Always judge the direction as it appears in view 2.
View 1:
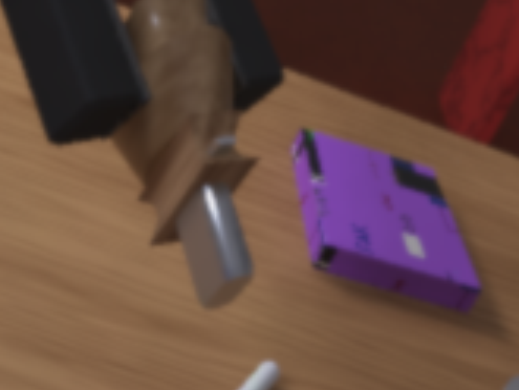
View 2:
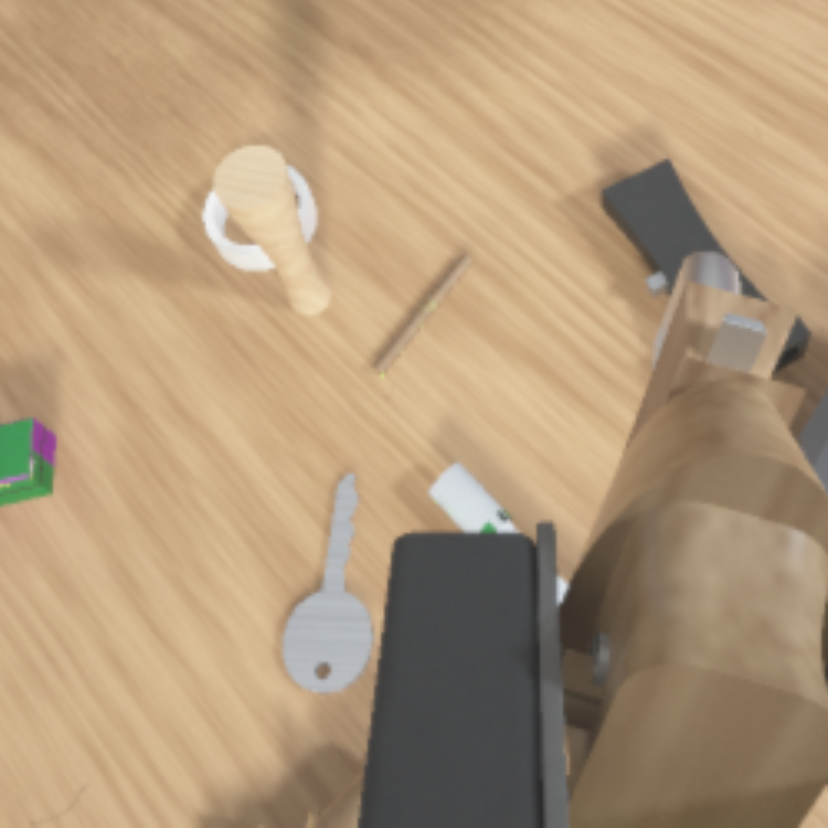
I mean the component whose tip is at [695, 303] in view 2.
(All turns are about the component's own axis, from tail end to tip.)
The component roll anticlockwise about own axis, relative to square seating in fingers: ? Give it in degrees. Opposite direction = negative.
-12
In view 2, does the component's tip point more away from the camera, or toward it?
Away
